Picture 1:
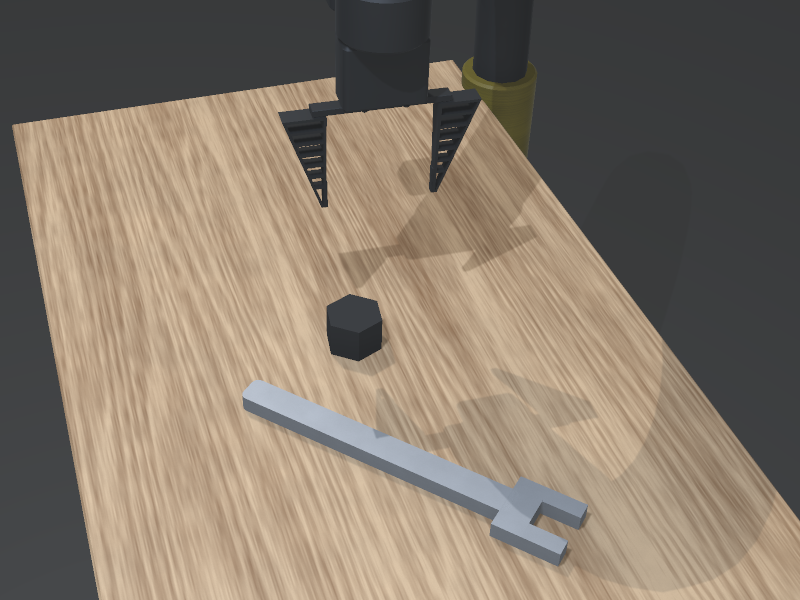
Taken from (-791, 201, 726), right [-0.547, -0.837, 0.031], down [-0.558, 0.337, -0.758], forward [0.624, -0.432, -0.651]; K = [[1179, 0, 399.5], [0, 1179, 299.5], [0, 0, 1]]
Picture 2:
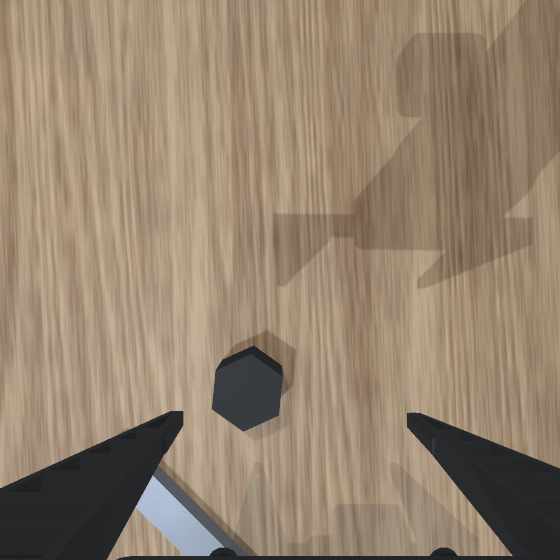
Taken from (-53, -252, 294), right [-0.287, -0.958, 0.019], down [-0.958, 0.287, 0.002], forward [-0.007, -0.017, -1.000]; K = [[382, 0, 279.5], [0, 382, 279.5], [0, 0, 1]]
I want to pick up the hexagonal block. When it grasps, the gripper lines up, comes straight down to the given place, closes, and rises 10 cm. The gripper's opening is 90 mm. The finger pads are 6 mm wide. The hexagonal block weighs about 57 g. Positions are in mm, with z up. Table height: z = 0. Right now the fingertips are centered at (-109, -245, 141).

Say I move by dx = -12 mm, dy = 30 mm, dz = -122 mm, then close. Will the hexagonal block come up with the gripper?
Yes
